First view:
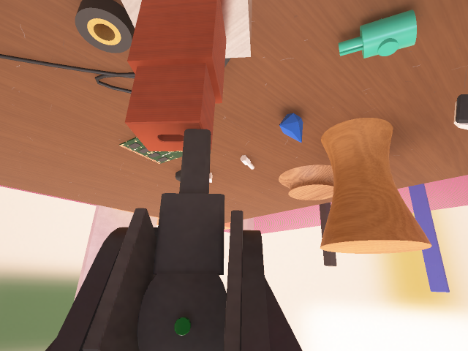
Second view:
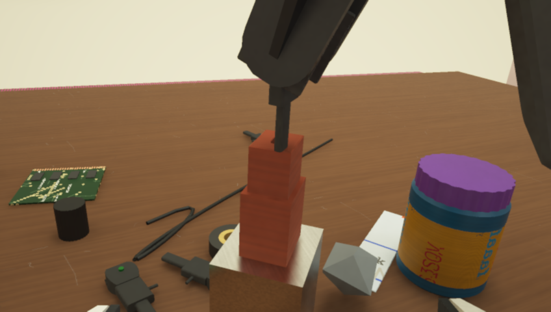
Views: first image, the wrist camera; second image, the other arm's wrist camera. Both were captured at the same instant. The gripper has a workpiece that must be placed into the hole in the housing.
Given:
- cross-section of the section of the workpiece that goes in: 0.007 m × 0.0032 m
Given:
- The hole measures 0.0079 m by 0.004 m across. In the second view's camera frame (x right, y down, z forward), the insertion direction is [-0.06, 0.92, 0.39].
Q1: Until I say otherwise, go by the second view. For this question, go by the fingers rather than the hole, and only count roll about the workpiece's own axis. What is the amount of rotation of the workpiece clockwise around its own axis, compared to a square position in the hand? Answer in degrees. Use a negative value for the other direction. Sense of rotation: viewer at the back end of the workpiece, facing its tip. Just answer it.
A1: 4
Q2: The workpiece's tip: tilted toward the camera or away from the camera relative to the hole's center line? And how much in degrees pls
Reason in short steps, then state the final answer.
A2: Tip at (280, 148)
20 mm back along its center line: (284, 94)
If it were straight, that would be at (284, 93)
The difference has a component of 0.6 px toward the camera
At about 0.74 px/mm, that's 0.6 / 0.74 = 0.8 mm
Its back end leans asin(0.8 / 20) = 2° that way, so its tip points away from the camera
Answer: 2 deg away
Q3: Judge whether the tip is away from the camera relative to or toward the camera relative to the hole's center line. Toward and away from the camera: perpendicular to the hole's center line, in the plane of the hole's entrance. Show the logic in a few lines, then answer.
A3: The second view: tip at (280, 148), hole at (277, 140)
The first view: tip at (197, 132), hole at (171, 138)
Let g be the gap along the axis, d the offset away from the second view's camera, and s the offset to the right in the second view
s ≈ 1.4 mm
In the second view it looks -3.0 mm out along the axis: 0.93 g + 0.36 d = -3.0
In the first view it looks 6.4 mm across the axis (right is positive): -0.8 d - 0.6 s = 6.4
Solving: g = 0.3 mm, d = -9.0 mm
Answer: Toward
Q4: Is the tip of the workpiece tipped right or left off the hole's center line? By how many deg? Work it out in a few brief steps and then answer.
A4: Tip at (280, 148)
20 mm back along its center line: (284, 94)
If it were straight, that would be at (284, 93)
The difference has a component of 0.1 px left
At about 2.96 px/mm, that's 0.1 / 2.96 = 0.0 mm
Its back end leans asin(0.0 / 20) = 0° that way
Answer: 0 deg
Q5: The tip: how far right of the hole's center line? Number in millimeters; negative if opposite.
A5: 1.4
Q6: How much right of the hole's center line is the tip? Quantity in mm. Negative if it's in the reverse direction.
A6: 1.4
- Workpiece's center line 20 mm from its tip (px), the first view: (193, 205)
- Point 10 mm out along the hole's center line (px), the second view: (279, 114)
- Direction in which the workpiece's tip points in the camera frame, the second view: [-0.05, 0.90, 0.43]
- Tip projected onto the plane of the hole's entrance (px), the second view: (280, 149)
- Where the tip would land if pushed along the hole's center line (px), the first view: (197, 131)
